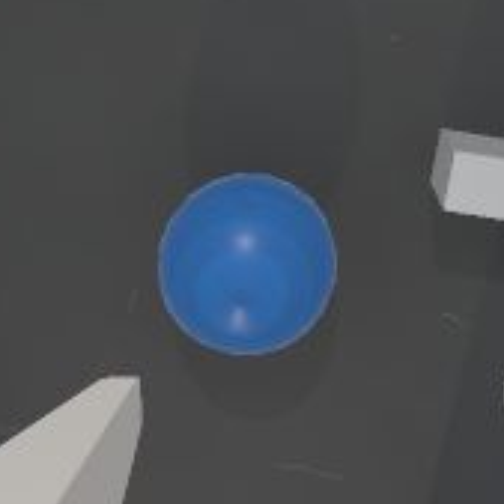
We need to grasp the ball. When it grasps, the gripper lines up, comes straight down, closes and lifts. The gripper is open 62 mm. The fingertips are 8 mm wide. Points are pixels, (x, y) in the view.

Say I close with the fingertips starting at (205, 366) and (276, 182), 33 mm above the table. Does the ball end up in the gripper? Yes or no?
Yes
